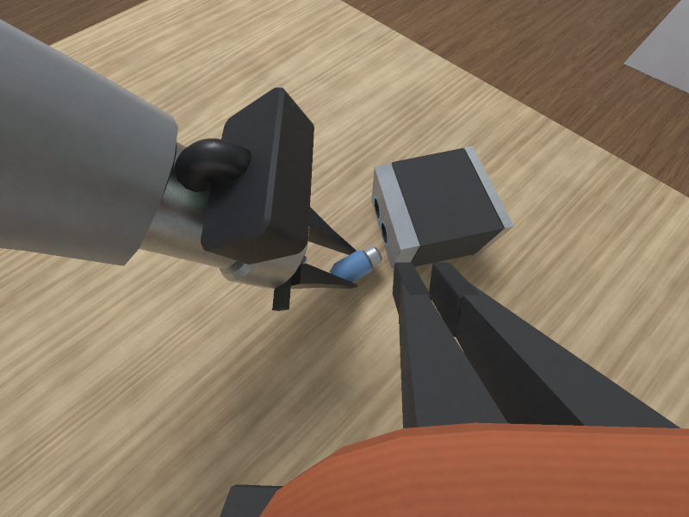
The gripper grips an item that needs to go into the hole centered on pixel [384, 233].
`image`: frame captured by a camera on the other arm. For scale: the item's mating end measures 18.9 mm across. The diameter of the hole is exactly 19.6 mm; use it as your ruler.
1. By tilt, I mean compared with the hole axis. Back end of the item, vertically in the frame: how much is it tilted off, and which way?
16.8°, down
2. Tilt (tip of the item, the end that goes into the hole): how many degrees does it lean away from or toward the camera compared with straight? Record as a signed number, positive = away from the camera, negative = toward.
7.6°
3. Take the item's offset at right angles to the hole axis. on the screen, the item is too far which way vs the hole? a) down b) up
a
